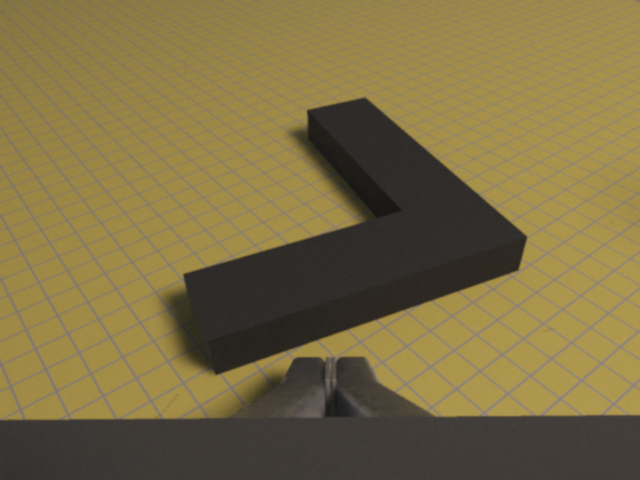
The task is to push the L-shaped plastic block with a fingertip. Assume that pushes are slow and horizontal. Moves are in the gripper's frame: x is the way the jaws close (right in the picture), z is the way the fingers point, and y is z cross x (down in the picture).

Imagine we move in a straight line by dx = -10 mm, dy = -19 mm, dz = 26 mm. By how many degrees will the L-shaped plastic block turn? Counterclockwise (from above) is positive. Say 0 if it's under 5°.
-11

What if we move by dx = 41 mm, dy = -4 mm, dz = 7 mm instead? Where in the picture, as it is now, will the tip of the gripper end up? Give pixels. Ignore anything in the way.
[477, 355]

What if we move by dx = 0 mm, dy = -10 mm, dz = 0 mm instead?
[330, 340]

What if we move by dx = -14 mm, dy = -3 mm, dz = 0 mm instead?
[276, 367]

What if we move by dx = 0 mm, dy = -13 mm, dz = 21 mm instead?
[329, 314]
